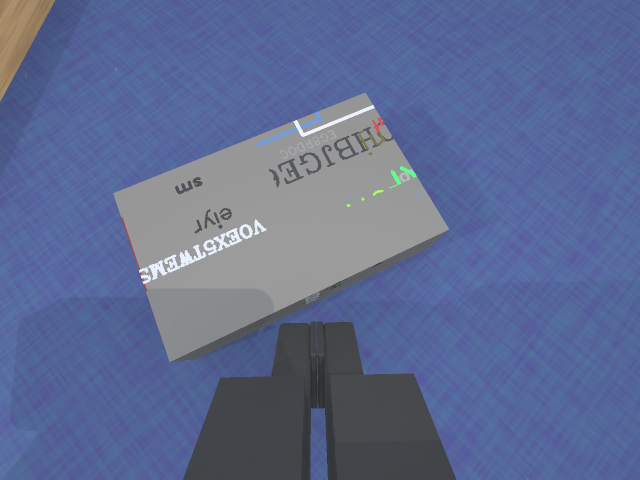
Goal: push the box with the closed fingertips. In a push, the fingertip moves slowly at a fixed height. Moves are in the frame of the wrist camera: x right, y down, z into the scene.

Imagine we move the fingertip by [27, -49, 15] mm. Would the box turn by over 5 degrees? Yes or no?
Yes

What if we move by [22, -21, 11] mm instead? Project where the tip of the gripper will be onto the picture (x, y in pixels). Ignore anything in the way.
[375, 281]
